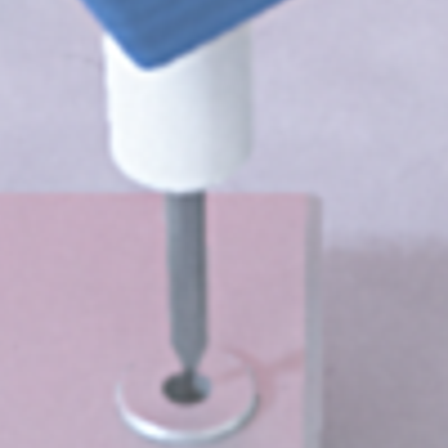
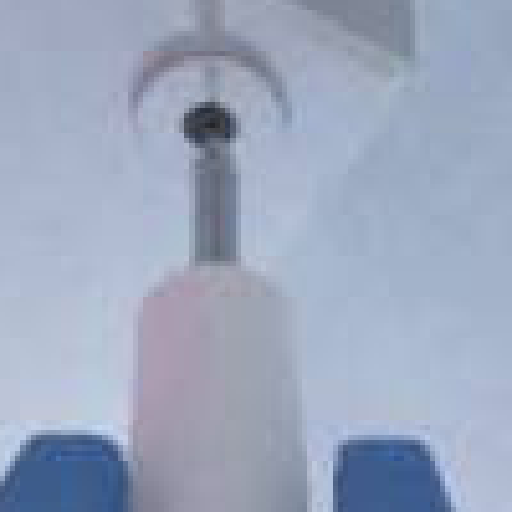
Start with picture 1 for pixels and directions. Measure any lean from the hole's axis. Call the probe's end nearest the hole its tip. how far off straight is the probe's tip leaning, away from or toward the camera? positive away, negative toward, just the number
+4°
